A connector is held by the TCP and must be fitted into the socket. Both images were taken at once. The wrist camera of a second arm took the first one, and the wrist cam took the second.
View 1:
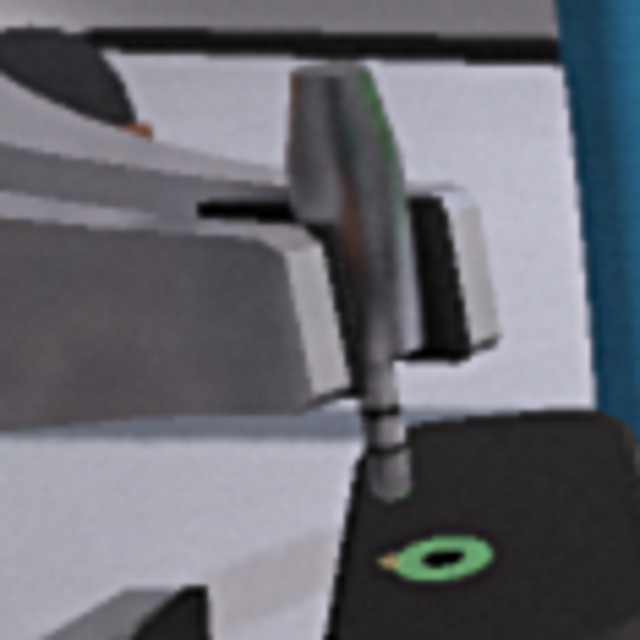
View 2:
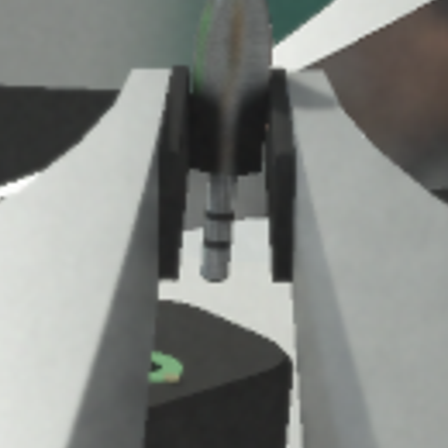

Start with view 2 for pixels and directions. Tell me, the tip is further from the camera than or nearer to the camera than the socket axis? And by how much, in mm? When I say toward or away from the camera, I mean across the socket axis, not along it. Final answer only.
further, 3.3 mm

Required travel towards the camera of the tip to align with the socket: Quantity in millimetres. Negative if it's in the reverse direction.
3.3

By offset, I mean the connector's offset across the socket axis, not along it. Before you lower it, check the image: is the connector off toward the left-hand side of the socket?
No

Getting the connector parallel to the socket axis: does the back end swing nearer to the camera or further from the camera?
nearer

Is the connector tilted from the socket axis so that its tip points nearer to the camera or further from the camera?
nearer

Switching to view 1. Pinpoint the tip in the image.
[392, 493]

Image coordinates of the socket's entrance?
[442, 558]

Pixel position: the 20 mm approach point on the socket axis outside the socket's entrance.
[410, 356]

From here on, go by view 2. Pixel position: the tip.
[214, 279]

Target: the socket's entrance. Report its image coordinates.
[144, 366]

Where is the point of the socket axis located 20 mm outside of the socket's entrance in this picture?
[156, 205]

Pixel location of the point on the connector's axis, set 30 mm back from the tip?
[234, 33]

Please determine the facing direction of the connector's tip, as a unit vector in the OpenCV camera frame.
[-0.09, 0.99, 0.15]

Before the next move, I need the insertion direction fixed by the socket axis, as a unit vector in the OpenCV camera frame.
[-0.08, 0.98, 0.18]

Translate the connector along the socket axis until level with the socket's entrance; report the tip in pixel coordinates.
[207, 360]

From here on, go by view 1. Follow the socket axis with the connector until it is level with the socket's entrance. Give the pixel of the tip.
[410, 598]

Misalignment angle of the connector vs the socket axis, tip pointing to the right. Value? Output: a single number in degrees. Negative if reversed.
-1.1
